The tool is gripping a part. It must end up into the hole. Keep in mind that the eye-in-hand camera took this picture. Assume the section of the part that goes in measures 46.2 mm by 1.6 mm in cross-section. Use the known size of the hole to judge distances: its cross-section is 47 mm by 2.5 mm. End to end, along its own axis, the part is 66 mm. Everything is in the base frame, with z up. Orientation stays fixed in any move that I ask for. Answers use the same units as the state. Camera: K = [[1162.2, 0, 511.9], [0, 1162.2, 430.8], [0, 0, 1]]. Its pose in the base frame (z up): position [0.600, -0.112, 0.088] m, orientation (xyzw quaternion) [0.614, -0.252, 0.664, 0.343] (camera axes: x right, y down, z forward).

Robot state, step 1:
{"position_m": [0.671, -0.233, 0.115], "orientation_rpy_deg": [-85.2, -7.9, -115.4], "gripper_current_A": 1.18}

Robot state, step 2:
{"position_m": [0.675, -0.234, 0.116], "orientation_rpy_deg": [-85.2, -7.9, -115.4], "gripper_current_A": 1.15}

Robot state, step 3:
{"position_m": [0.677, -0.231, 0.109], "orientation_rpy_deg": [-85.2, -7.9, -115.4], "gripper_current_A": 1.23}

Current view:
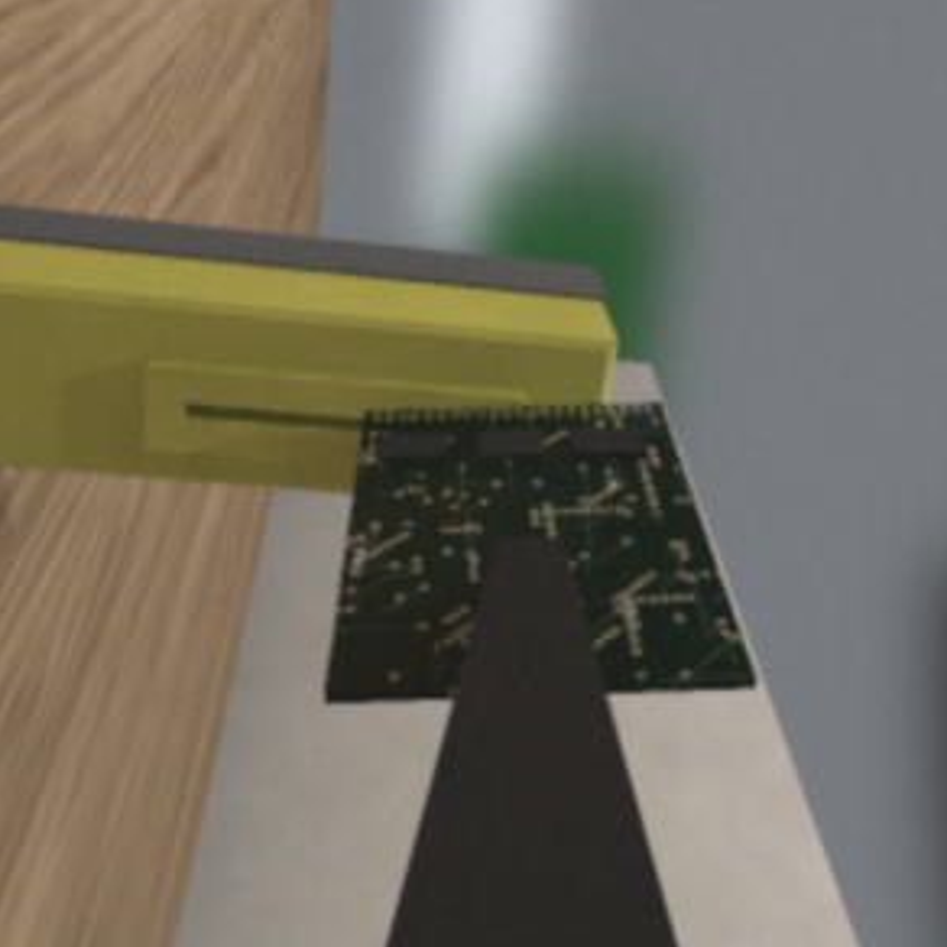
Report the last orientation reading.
[-85.2, -7.9, -115.4]
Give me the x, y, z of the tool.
[0.677, -0.231, 0.109]
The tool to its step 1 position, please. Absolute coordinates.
[0.671, -0.233, 0.115]
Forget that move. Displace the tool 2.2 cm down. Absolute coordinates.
[0.677, -0.231, 0.087]
